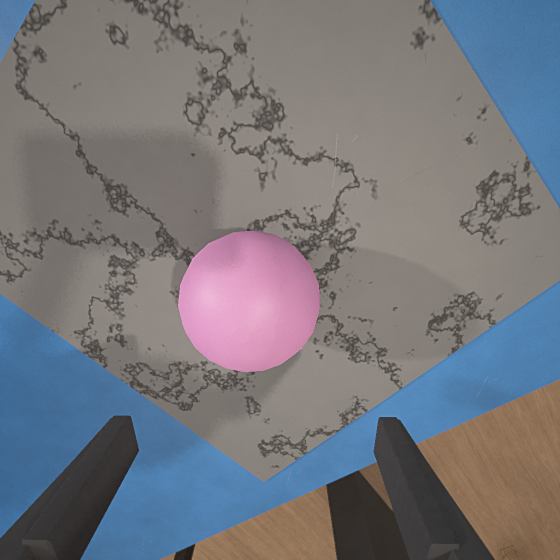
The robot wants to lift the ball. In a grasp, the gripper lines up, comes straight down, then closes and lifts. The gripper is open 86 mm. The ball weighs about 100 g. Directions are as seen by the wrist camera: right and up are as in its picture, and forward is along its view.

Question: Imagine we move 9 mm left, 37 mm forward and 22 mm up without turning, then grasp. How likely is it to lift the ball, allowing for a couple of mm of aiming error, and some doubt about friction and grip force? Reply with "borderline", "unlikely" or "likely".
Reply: borderline
